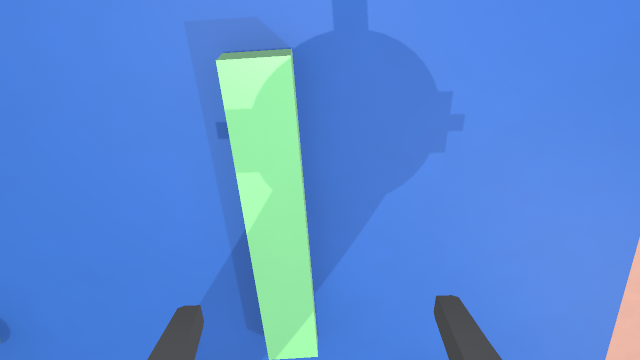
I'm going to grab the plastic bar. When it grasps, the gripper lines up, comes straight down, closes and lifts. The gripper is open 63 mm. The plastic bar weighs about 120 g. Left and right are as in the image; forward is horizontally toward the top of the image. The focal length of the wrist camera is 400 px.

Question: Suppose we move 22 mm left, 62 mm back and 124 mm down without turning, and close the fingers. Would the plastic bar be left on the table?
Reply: No.

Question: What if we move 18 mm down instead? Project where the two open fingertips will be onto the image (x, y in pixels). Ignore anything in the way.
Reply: [215, 268] and [418, 260]

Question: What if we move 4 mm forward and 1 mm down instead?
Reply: [201, 298] and [435, 289]
